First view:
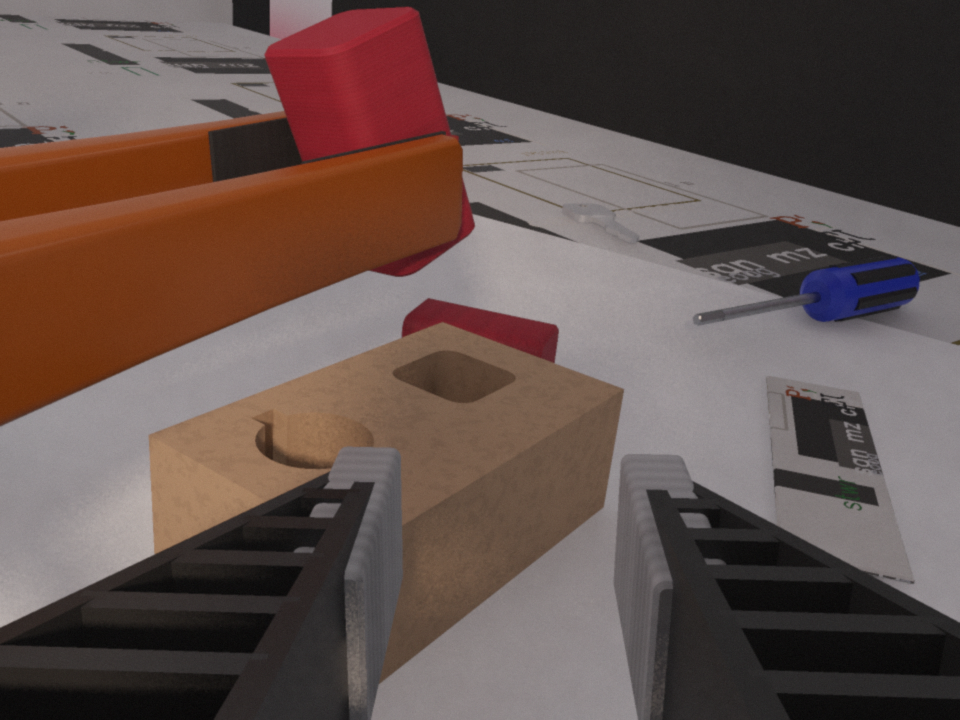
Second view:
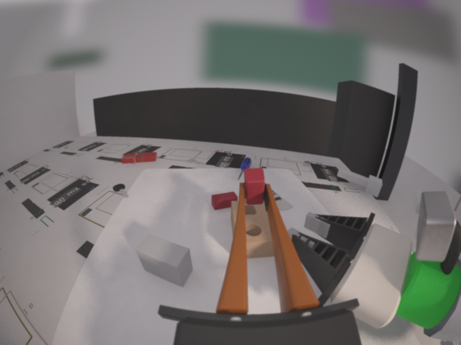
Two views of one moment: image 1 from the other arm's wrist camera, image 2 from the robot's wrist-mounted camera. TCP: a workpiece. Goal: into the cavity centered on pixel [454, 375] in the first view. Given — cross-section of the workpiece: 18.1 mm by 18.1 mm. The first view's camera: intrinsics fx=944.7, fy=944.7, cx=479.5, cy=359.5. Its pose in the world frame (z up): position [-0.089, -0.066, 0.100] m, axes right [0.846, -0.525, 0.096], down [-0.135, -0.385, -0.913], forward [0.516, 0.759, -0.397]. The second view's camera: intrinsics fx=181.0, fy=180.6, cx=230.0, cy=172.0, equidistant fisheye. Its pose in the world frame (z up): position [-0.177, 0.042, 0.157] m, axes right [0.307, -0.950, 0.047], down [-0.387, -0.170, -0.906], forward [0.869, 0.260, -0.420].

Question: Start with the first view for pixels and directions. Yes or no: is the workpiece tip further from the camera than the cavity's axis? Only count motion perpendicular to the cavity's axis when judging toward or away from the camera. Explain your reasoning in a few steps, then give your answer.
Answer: The first view: lower end at (407, 246), cavity at (454, 375)
The second view: lower end at (254, 198), cavity at (247, 209)
Let g be the gap along the axis, d the offset away from the first view's camera, and s the offset to the right in the first view
s ≈ -9.9 mm
In the first view it looks 19.8 mm out along the axis: 0.91 g + 0.41 d + 0.01 s = 19.8
In the second view it looks 5.3 mm across the axis (right is positive): -0.77 d + 0.64 s = 5.3
Solving: g = 28.7 mm, d = -15.1 mm
=> no
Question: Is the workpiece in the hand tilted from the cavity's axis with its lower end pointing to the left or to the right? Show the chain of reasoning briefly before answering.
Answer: Lower end at (407, 246)
30 mm back along its center line: (349, 61)
If it were straight, that would be at (421, 50)
The difference has a component of 68.4 px to the left
At about 6.94 px/mm, that's 68.4 / 6.94 = 9.9 mm
Its upper end leans asin(9.9 / 30) = 19° that way, so its lower end points to the right
=> right
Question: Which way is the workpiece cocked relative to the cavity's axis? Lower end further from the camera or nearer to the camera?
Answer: further
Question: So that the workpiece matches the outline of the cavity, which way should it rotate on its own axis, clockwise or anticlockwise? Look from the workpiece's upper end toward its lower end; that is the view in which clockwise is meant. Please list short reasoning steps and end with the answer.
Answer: Across its lower end, its midline runs from (370, 271) to (442, 222)
Matched to the cavity, that would run from (374, 272) to (438, 222)
So it's rolled about 6° clockwise
=> anticlockwise
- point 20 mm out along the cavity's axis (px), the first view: (464, 273)
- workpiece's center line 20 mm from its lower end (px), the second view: (254, 185)
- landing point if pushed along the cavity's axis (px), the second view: (251, 219)
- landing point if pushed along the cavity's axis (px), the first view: (396, 407)
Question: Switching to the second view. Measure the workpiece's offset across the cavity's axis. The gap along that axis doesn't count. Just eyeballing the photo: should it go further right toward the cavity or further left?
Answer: It should go further left.
